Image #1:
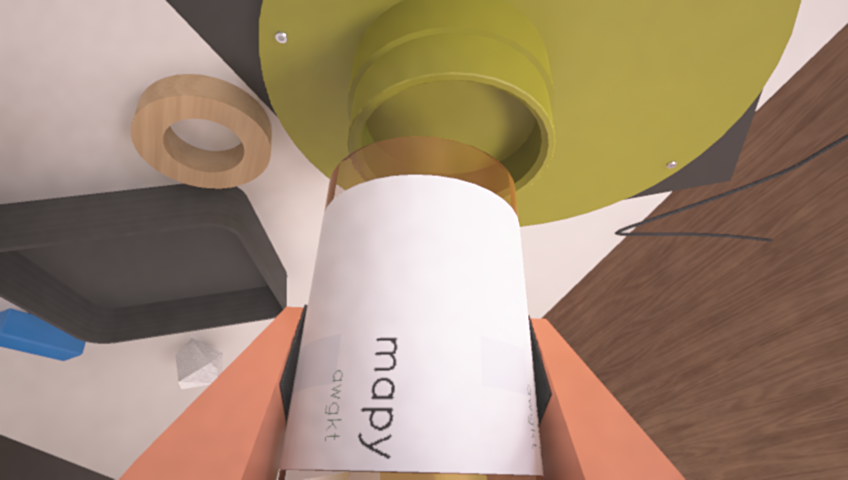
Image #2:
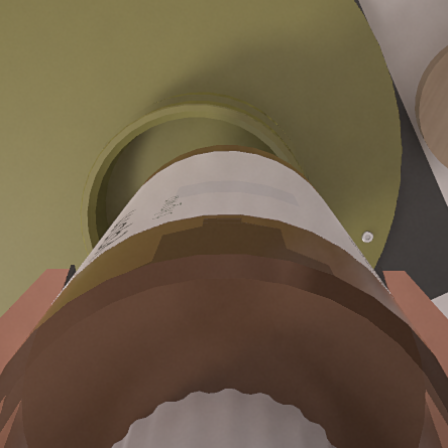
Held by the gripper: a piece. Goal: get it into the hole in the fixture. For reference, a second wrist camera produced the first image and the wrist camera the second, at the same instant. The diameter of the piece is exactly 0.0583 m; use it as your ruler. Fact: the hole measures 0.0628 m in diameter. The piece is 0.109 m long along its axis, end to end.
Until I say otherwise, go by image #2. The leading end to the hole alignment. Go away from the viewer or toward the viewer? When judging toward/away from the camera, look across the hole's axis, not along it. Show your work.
Image #2: leading end at (227, 248), hole at (197, 219)
Image #1: leading end at (422, 194), hole at (450, 156)
Let g be the gap along the axis, d the offset away from image #2's camera, and s the offset to the right in image #2
s ≈ 9.8 mm
In image #2 it looks 5.8 mm out along the axis: 0.26 g + 0.96 d - 0.1 s = 5.8
In image #1 it looks 11.8 mm out along the axis: 0.77 g - 0.62 d - 0.16 s = 11.8
Solving: g = 18.9 mm, d = 1.9 mm
Final answer: Toward
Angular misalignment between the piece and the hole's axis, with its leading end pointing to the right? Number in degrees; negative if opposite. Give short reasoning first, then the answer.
Leading end at (227, 248)
50 mm back along its center line: (226, 327)
If it were straight, that would be at (225, 327)
The difference has a component of 1.2 px to the right
At about 5.24 px/mm, that's 1.2 / 5.24 = 0.2 mm
Its tail end leans asin(0.2 / 50) = 0° that way
Final answer: 0
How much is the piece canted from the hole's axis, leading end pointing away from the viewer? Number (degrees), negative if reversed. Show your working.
Leading end at (227, 248)
50 mm back along its center line: (226, 327)
If it were straight, that would be at (225, 327)
The difference has a component of 0.1 px toward the viewer
At about 4.95 px/mm, that's 0.1 / 4.95 = 0.0 mm
Its tail end leans asin(0.0 / 50) = 0° that way
Final answer: 0
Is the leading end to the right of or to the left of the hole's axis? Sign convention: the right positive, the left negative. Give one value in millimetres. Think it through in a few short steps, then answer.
Leading end at (227, 248), hole at (197, 219)
Gap along the axis ≈ 18.9 mm
Pushed straight in, it lands at (228, 229)
Its miss has a component of 32.0 px to the right
Scale that way ≈ 3.26 px/mm
Offset = 32.0 / 3.26 = 9.8 mm
Final answer: 9.8
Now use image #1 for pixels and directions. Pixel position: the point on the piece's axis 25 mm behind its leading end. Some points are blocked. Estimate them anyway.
(419, 265)
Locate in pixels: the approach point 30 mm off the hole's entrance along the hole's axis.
(451, 231)
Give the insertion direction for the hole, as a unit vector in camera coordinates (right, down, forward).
[0.02, -0.87, 0.50]
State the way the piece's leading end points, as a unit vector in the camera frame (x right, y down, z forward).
[0.02, -0.87, 0.50]
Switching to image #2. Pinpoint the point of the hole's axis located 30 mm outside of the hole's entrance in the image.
(190, 249)
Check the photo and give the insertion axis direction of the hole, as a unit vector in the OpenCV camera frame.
[-0.02, -0.15, 0.99]
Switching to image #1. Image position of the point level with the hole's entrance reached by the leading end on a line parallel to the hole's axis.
(423, 149)
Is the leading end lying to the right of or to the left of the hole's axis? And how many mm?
9.2 mm left
